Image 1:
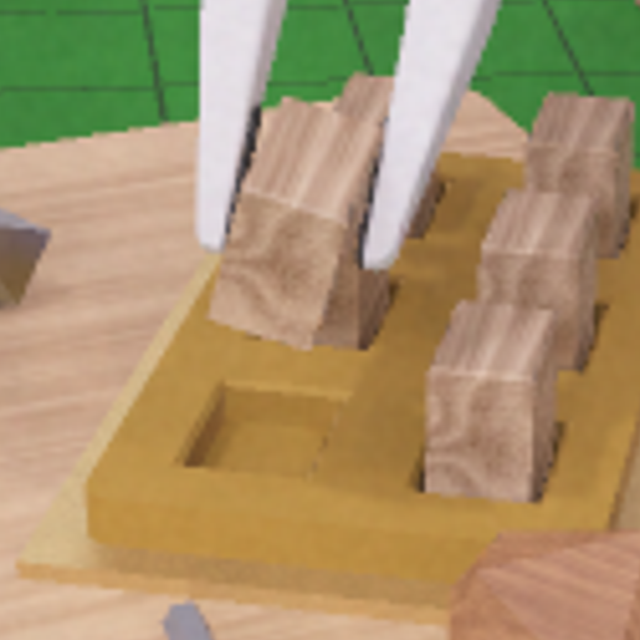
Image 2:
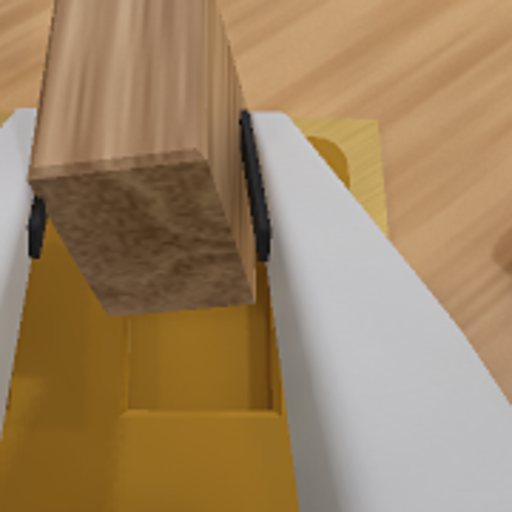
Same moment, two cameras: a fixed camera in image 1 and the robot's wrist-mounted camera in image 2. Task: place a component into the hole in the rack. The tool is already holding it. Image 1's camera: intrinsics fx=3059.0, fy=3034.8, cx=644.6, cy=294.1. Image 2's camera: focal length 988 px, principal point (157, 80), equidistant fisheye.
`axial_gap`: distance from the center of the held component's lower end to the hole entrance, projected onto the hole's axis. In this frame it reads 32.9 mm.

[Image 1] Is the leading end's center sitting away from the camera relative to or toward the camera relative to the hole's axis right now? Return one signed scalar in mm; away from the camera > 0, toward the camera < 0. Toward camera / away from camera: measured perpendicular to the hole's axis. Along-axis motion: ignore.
-5

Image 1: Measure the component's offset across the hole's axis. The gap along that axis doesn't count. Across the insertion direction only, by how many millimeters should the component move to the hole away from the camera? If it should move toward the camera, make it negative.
+5 mm

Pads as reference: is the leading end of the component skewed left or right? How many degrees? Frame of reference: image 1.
Left, 14.9°

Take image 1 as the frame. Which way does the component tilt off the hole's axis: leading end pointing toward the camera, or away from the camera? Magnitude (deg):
Away, 16.0°

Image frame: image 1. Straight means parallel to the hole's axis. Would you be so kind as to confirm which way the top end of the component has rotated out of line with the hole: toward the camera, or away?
Toward

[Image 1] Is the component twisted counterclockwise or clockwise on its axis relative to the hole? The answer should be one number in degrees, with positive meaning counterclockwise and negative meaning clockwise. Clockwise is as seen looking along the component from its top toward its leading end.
0.0

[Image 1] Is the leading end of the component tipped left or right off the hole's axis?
Left

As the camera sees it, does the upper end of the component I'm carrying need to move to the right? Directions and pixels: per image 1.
No
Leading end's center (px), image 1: (278, 289)
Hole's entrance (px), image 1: (264, 426)
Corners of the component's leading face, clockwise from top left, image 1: (252, 230), (342, 260), (306, 351), (212, 320)
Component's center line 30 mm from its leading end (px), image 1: (311, 173)
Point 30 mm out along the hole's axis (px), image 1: (263, 291)
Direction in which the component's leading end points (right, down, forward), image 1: [-0.27, 0.73, 0.63]
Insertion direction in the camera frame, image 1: [-0.05, 0.90, 0.44]
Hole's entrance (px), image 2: (201, 311)
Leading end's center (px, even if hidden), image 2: (185, 220)
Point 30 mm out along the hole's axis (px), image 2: (212, 255)
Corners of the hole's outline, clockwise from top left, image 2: (132, 217), (268, 219), (273, 409), (127, 408)
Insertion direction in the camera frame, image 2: [-0.01, 0.49, 0.87]
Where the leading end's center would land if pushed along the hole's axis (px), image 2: (177, 287)
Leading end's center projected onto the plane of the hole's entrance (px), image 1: (279, 439)

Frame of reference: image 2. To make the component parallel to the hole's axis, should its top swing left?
No

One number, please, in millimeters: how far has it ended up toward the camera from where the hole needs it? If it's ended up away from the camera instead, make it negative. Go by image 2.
-4 mm

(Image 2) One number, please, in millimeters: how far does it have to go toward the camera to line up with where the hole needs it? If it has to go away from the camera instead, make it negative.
+4 mm
